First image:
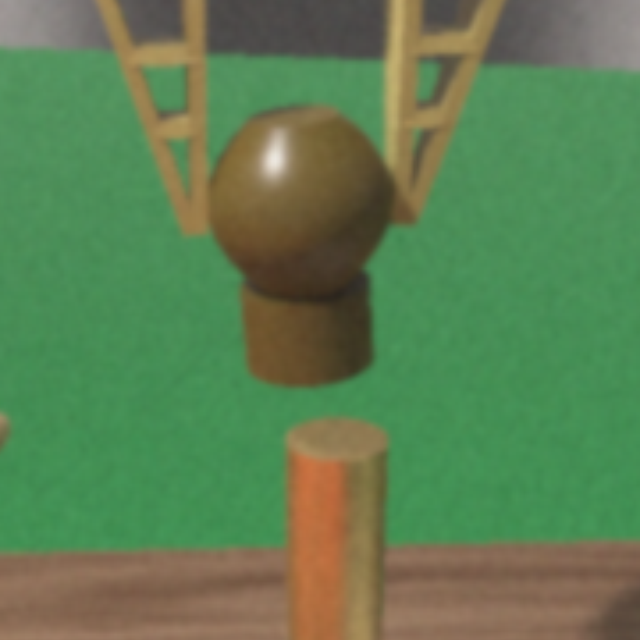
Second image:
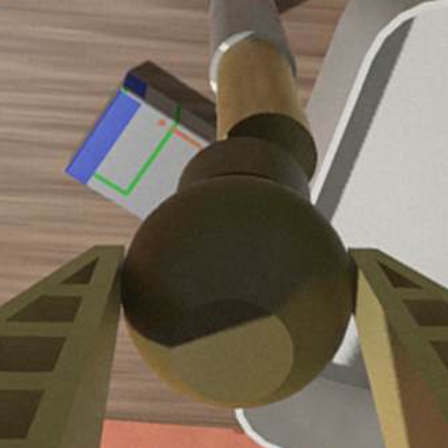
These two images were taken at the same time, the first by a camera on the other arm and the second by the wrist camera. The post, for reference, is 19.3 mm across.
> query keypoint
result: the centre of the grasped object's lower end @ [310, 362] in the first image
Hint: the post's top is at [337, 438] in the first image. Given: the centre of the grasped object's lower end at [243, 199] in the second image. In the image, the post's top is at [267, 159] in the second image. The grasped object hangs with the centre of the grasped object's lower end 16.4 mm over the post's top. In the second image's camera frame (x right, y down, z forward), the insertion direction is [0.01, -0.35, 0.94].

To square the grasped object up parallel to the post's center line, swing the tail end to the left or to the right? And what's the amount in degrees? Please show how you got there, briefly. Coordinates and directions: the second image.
Leading end at [243, 199]
30 mm back along its center line: [236, 287]
If it were straight, that would be at [250, 287]
The difference has a component of 14.1 px to the left
At about 7.04 px/mm, that's 14.1 / 7.04 = 2.0 mm
Its tail end leans asin(2.0 / 30) = 4° that way, so its leading end points to the right
Answer: Right, 4 degrees

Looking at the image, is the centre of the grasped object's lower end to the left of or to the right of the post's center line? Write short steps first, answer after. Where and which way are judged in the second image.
Leading end at [243, 199], post at [267, 159]
Gap along the axis ≈ 16.4 mm
Pushed straight on, it lands at [240, 163]
Its miss has a component of 27.9 px to the left
Scale that way ≈ 5.17 px/mm
Offset = 27.9 / 5.17 = 5.4 mm
Answer: Left
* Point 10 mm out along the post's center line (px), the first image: [337, 390]
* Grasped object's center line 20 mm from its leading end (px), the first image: [303, 258]
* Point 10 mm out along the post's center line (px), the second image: [271, 179]
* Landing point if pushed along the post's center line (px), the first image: [310, 442]
